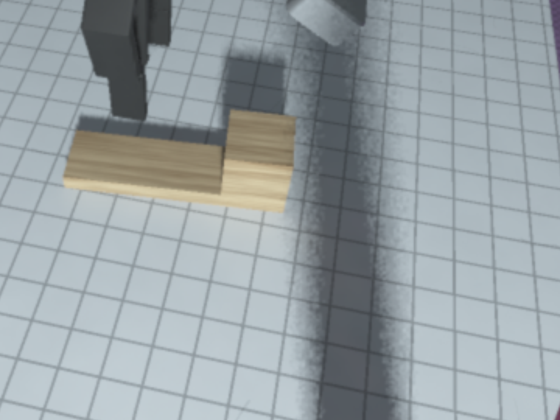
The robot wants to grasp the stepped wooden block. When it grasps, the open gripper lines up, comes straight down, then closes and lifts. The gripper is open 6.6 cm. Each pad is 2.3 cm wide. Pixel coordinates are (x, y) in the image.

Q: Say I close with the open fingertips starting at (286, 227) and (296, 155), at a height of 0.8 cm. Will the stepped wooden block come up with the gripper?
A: Yes.
